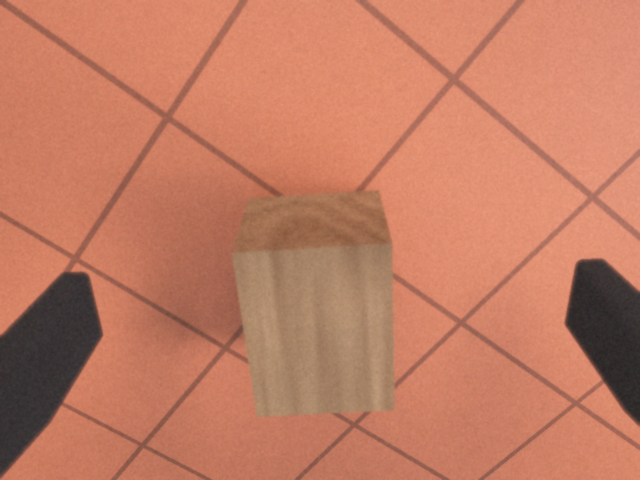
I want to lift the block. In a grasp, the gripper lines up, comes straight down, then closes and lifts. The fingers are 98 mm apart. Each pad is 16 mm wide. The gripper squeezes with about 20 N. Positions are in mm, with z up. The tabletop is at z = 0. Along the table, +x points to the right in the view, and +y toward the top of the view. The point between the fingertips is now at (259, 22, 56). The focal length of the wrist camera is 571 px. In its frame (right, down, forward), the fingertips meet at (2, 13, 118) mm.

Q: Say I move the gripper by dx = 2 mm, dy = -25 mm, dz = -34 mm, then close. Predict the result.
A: It's held firmly, and lifts cleanly.
